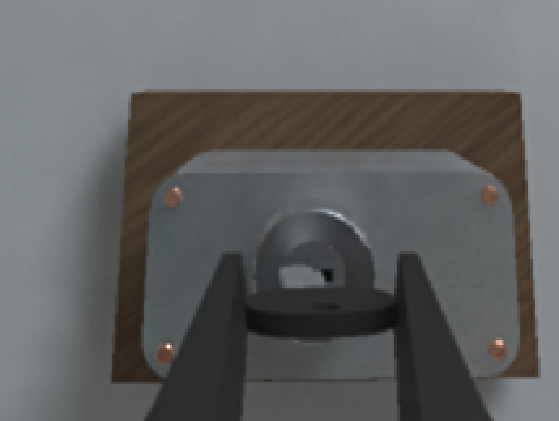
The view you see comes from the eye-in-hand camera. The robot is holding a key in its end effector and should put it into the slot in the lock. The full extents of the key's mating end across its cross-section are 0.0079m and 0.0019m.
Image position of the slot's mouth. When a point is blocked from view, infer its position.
(313, 275)
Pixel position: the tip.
(297, 270)
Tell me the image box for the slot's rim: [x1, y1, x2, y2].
[293, 269, 333, 282]
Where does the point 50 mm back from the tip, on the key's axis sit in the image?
(327, 320)
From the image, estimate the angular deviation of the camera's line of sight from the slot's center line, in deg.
16 degrees
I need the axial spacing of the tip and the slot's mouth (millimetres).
6.6 mm
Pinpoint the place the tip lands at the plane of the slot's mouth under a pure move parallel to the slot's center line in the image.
(298, 261)
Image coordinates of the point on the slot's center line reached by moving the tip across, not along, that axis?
(313, 285)
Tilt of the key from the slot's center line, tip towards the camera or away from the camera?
away
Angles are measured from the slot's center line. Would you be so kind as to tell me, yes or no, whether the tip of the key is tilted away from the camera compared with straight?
Yes
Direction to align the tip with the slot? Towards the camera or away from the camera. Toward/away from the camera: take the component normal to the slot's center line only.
away
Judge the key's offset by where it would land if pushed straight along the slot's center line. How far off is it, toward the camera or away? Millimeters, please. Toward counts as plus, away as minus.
+2.8 mm
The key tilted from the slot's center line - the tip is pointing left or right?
left
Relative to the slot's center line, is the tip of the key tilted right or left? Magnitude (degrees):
left, 5 degrees
